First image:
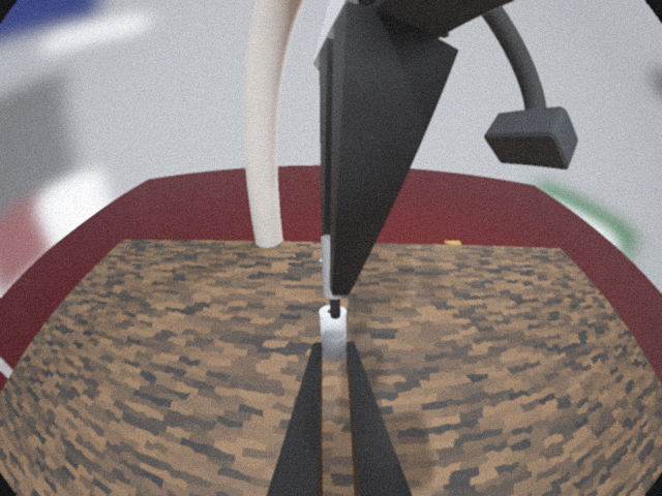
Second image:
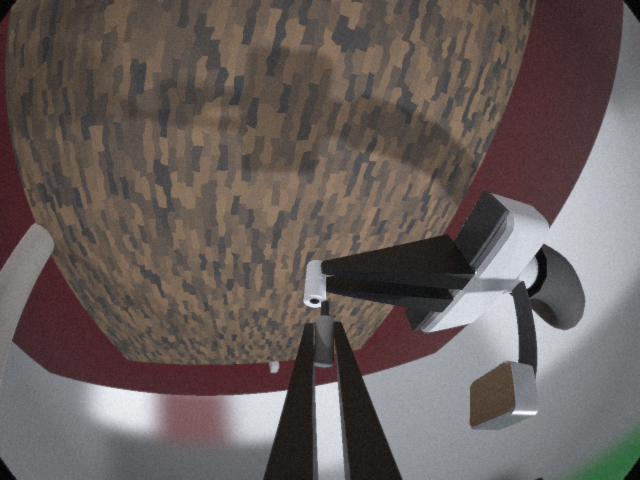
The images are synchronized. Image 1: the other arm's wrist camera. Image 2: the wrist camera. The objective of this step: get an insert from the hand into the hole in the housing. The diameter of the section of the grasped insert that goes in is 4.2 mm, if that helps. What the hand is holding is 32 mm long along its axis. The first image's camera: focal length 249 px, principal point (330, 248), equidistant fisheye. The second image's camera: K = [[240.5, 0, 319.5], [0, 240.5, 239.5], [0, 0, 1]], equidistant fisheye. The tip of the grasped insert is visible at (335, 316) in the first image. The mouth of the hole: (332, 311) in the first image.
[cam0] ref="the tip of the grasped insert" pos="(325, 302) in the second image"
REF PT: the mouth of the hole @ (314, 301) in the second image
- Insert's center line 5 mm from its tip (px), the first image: (334, 305)
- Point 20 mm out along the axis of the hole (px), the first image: (331, 265)
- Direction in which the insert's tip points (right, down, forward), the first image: [0.03, 0.96, 0.28]
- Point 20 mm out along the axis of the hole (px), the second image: (312, 337)
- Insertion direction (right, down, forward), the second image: [0.04, -0.64, 0.76]
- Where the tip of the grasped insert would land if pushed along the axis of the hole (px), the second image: (325, 301)
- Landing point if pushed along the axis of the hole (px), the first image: (335, 317)
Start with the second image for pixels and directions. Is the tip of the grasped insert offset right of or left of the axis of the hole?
Right
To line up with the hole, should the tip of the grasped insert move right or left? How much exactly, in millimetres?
Left, 5 mm
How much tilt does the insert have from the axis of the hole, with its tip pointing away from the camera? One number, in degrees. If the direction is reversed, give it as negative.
0
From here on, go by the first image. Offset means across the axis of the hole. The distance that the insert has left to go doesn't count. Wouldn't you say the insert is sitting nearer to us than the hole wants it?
Yes
